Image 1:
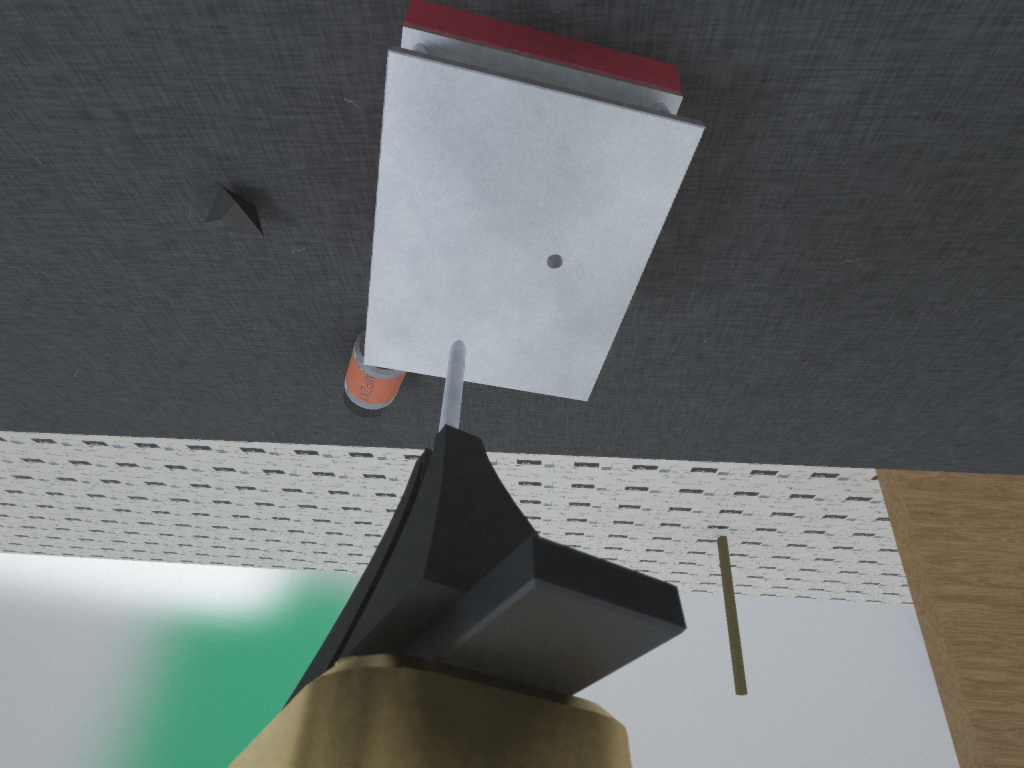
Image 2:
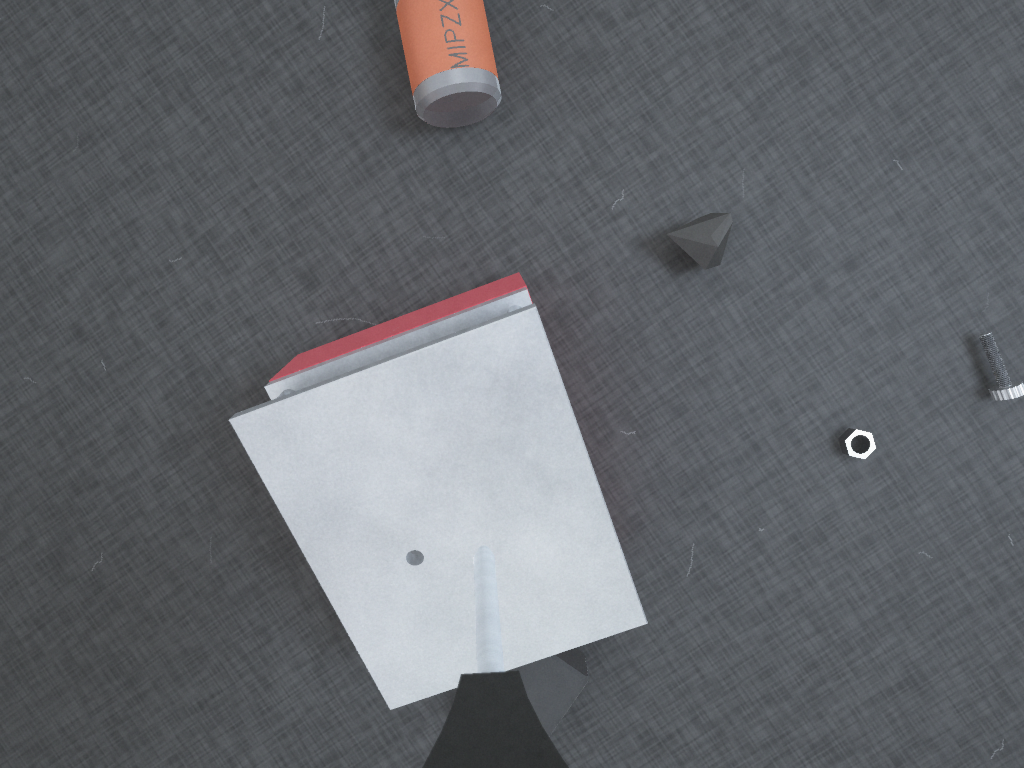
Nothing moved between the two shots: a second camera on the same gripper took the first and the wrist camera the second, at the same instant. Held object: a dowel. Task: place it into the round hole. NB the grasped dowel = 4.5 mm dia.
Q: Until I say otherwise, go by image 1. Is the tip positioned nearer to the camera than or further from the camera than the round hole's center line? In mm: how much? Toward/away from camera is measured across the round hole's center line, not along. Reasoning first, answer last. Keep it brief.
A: Image 1: tip at (458, 343), round hole at (554, 261)
Image 2: tip at (483, 550), round hole at (414, 557)
Let g be the gap along the axis, d the offset away from image 1's camera, and s the offset to the right in image 1
s ≈ -28.0 mm
In image 1 it looks 18.9 mm out along the axis: 0.51 g + 0.85 d + 0.13 s = 18.9
In image 2 it looks -3.4 mm out along the axis: 0.57 g - 0.6 d + 0.56 s = -3.4
Solving: g = 30.3 mm, d = 8.3 mm
So: 8.3 mm further
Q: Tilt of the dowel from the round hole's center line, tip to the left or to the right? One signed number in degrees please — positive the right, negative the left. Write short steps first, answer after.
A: Tip at (458, 343)
30 mm back along its center line: (450, 418)
If it were straight, that would be at (450, 421)
The difference has a component of 0.5 px to the left
At about 4.19 px/mm, that's 0.5 / 4.19 = 0.1 mm
Its back end leans asin(0.1 / 30) = 0° that way
So: 0
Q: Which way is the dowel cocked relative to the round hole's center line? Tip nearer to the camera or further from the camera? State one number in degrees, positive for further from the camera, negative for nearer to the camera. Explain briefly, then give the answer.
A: If it were straight, the dowel would be seen about 38° from end-on
It's seen about 36° from end-on
Its back end leans 38 - 36 = 2° nearer to the camera, so its tip points further from the camera
So: 2
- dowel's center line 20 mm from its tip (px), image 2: (487, 614)
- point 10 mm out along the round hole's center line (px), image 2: (411, 580)
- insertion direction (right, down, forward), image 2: [-0.06, -0.30, 0.95]
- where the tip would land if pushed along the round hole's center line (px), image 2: (482, 484)
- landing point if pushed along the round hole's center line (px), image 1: (465, 284)
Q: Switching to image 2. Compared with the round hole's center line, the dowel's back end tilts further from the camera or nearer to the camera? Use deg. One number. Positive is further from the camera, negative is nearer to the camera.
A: 1
